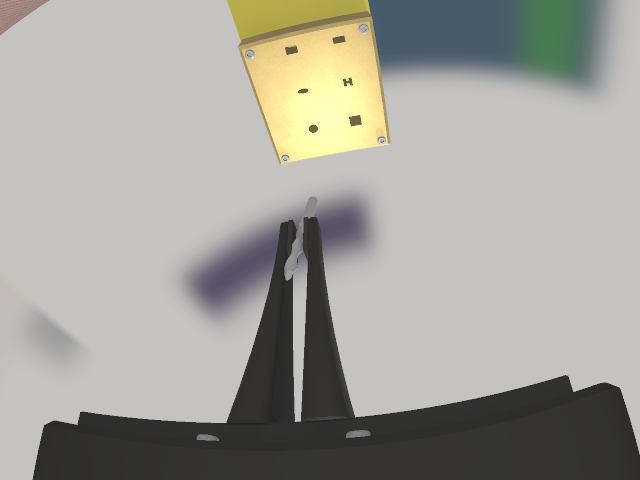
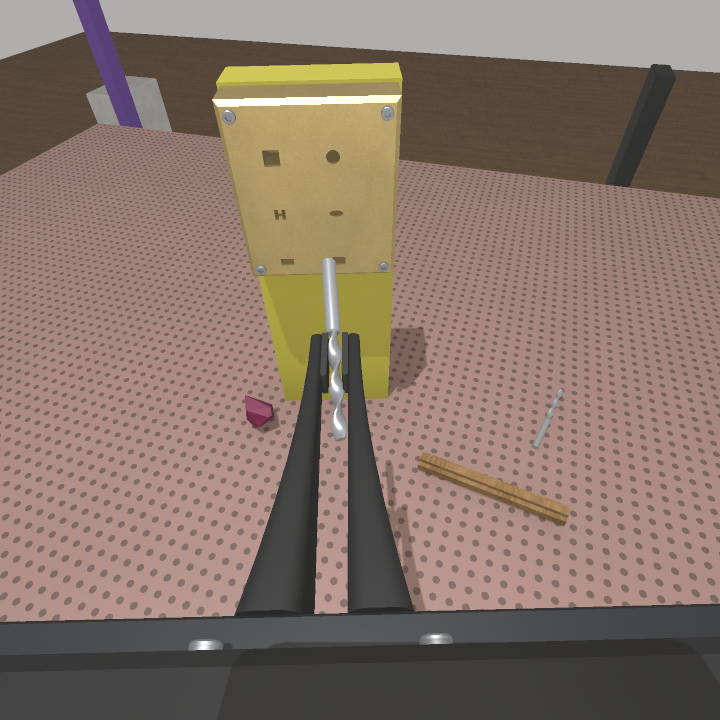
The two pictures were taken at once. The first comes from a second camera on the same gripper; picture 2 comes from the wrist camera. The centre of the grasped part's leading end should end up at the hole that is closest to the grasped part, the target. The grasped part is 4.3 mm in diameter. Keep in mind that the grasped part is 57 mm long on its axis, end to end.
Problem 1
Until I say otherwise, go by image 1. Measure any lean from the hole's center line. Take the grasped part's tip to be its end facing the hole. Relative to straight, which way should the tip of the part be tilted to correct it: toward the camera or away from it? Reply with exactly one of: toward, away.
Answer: toward

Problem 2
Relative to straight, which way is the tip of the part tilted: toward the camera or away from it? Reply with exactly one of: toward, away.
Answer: away

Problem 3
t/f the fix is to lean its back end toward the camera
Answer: false

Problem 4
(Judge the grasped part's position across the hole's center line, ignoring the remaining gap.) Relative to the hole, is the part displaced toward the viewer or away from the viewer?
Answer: Toward the viewer

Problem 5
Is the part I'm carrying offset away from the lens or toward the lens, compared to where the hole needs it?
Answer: It's offset toward the lens.

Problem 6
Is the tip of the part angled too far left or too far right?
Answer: Too far right

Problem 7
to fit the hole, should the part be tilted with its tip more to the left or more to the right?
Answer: left
